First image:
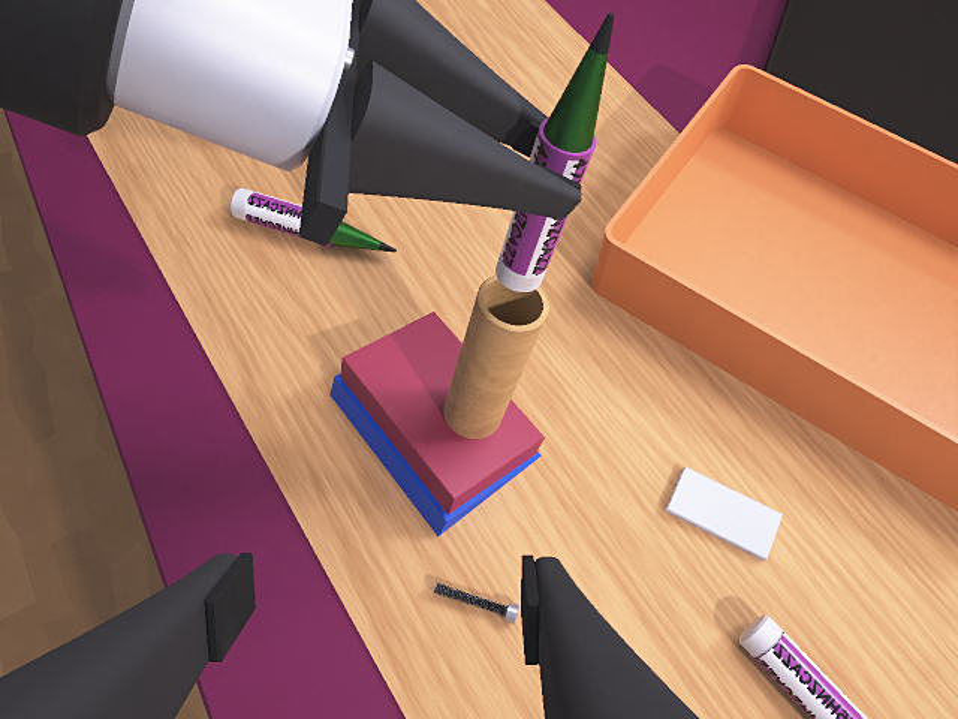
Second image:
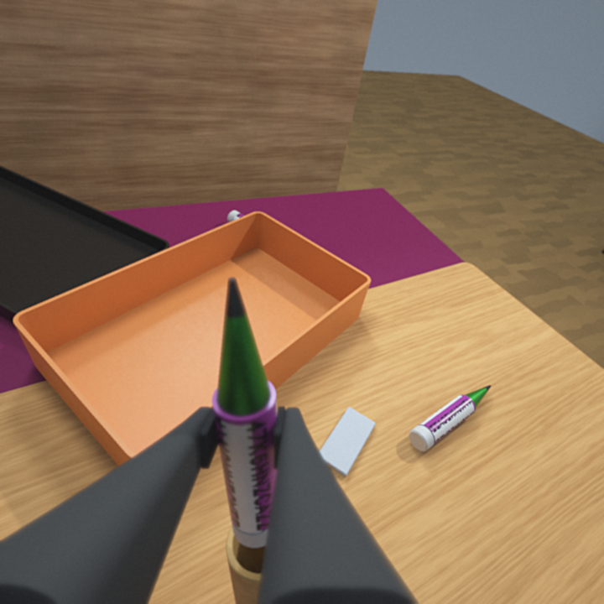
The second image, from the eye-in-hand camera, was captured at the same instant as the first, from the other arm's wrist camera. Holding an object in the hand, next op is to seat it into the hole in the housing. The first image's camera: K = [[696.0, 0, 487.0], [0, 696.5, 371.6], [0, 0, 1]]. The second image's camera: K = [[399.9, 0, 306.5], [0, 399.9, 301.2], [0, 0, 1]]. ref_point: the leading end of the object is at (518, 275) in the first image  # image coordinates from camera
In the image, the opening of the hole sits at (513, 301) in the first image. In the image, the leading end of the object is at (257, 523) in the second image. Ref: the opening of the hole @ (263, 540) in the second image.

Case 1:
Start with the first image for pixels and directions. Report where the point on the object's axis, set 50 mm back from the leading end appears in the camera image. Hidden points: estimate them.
(562, 150)

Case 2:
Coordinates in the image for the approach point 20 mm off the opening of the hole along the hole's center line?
(528, 260)

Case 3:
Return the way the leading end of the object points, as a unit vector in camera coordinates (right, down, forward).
[-0.20, 0.55, 0.81]

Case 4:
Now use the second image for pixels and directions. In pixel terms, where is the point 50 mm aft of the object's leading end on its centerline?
(245, 410)

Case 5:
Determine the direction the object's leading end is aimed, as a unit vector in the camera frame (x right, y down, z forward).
[-0.01, 0.86, 0.52]

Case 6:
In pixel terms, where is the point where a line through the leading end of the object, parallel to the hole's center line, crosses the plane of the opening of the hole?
(259, 543)

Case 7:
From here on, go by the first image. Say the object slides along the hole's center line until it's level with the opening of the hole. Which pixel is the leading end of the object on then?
(510, 297)

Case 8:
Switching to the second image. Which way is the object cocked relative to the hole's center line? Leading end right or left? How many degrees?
right, 0.1 degrees

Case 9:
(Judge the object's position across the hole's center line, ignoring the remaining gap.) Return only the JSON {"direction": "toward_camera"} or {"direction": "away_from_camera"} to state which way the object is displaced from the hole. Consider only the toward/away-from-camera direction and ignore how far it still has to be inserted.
{"direction": "toward_camera"}

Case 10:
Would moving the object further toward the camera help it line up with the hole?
No

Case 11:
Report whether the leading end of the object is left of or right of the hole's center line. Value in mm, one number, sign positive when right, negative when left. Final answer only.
-1.5

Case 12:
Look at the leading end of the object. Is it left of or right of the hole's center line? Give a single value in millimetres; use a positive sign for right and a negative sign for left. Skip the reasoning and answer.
-1.5
